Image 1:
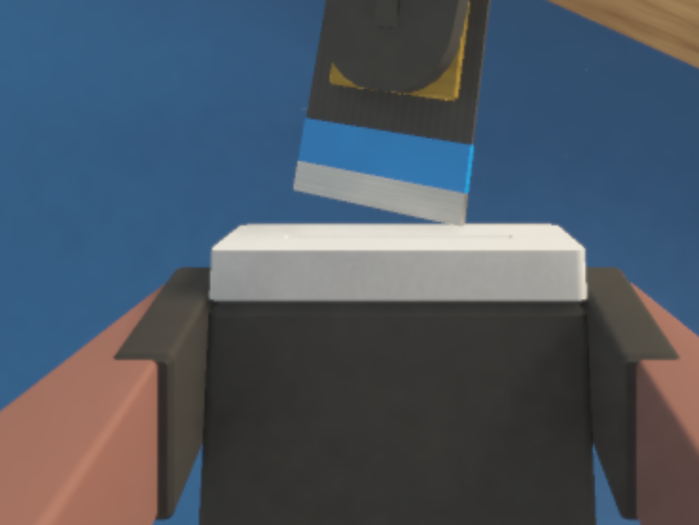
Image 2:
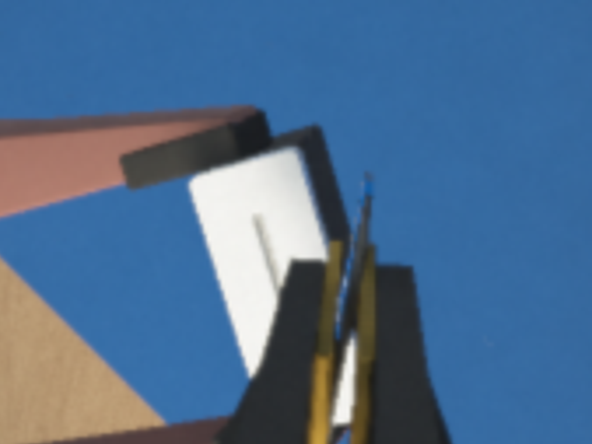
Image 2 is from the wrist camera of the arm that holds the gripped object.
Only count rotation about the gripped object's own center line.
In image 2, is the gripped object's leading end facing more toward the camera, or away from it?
away
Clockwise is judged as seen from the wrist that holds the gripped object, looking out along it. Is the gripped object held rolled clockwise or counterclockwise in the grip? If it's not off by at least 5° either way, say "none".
clockwise
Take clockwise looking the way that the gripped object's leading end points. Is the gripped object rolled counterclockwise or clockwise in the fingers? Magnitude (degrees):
clockwise, 7°
